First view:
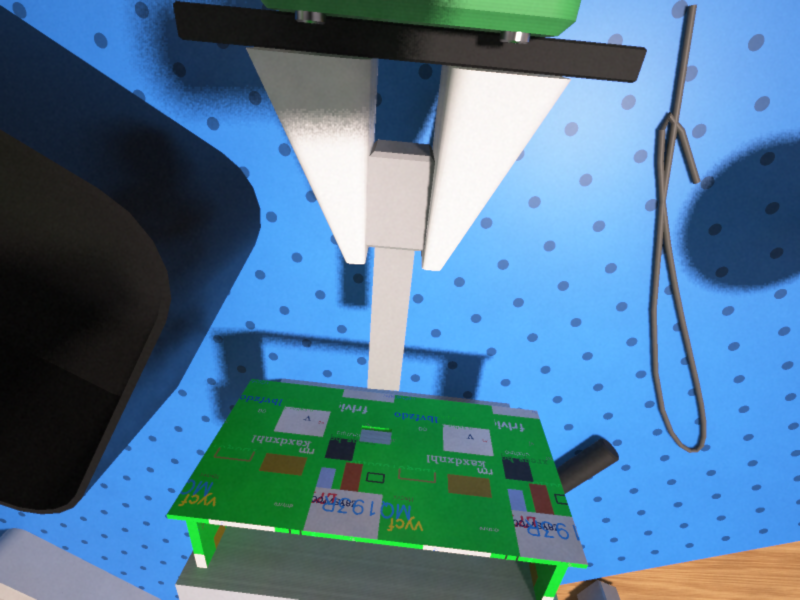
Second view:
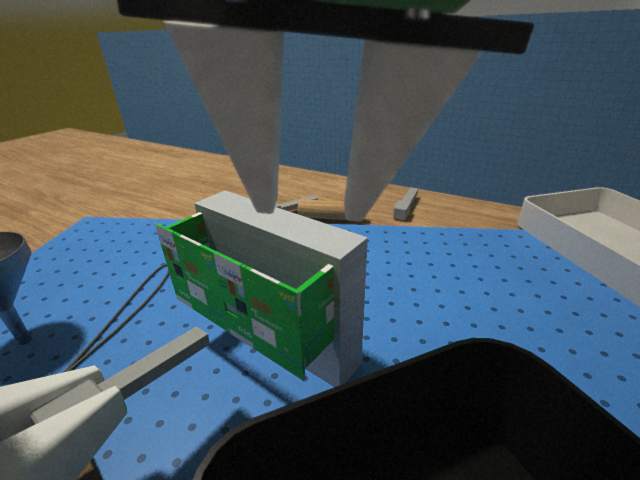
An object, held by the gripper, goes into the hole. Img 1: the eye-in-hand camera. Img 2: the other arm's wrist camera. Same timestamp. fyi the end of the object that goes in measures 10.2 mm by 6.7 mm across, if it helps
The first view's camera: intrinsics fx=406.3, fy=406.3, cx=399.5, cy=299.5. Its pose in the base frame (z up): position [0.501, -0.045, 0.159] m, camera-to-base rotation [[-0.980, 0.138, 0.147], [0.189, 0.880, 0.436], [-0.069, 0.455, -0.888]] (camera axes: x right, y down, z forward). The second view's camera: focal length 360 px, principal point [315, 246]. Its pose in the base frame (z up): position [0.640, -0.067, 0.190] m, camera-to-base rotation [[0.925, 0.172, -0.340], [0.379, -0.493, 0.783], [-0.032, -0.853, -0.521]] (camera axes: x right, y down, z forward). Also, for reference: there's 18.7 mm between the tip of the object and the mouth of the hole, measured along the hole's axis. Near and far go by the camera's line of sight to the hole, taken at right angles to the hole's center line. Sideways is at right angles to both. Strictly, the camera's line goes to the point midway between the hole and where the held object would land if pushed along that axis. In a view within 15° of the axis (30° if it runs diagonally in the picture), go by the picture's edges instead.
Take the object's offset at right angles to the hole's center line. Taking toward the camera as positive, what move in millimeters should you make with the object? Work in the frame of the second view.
4.1 mm
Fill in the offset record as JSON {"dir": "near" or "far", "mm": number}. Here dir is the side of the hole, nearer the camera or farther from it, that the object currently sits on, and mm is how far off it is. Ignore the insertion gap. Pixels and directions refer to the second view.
{"dir": "far", "mm": 4.1}
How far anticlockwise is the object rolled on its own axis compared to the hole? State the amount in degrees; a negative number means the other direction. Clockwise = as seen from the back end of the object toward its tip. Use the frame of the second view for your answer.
+3
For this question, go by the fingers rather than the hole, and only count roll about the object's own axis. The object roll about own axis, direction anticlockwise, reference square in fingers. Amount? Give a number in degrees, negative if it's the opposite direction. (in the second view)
0
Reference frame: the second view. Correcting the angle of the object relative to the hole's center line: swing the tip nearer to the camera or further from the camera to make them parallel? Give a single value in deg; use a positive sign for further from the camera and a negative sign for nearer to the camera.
-3
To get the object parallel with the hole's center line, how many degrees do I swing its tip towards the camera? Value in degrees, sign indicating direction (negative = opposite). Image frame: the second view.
+3
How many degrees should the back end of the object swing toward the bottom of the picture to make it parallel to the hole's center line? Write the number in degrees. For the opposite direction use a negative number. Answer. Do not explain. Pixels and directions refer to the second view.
+4
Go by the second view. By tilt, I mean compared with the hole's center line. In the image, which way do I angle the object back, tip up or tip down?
Tip up
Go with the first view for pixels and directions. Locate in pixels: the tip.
[383, 382]
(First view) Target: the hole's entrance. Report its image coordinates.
[375, 434]
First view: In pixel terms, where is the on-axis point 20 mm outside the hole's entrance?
[379, 388]
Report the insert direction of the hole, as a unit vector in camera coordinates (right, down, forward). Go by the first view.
[-0.08, 0.88, 0.46]
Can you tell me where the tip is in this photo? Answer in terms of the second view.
[203, 335]
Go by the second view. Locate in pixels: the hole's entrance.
[230, 309]
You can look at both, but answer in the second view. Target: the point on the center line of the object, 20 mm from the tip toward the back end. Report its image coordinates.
[168, 356]
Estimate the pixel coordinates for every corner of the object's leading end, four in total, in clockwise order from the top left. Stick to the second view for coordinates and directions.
[196, 326], [208, 333], [209, 344], [198, 336]
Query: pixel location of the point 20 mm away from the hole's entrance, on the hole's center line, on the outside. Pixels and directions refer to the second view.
[200, 330]
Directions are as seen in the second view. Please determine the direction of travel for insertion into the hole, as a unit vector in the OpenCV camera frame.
[0.61, -0.43, 0.66]
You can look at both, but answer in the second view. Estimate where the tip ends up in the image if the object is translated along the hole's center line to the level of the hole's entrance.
[230, 315]
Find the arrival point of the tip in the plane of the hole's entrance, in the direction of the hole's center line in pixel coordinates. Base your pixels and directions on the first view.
[380, 424]
